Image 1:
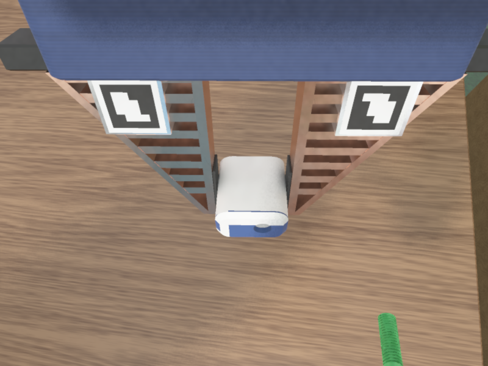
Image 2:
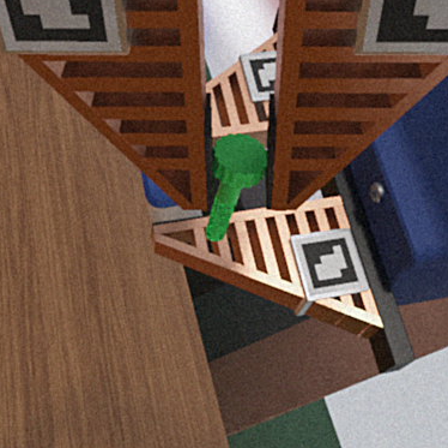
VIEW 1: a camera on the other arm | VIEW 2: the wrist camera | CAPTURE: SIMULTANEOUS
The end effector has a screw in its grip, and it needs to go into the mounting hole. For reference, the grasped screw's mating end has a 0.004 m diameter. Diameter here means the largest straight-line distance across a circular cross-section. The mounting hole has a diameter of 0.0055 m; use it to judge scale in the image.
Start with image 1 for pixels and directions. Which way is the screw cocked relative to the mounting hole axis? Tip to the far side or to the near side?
Far side

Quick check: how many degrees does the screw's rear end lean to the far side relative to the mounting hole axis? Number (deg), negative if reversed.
-17.7

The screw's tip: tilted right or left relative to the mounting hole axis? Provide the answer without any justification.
Right

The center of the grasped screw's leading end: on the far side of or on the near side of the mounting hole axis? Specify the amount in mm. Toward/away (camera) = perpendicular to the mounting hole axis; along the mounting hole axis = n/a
Near side, 1 mm
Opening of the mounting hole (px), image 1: (262, 228)
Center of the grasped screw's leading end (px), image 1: (386, 317)
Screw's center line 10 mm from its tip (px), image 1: (392, 360)
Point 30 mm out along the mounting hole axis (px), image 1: (264, 334)
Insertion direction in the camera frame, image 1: [0.02, -0.79, 0.62]
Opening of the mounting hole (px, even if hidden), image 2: (169, 175)
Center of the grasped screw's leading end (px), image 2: (214, 233)
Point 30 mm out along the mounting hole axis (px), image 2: (156, 110)
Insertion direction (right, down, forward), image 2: [0.02, 0.48, 0.88]
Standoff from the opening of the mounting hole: 27 mm
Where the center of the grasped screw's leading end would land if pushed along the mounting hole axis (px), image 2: (217, 278)
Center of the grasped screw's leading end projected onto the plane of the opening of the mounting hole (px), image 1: (363, 218)

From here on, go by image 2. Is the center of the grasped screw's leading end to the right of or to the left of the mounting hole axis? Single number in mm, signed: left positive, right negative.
-8
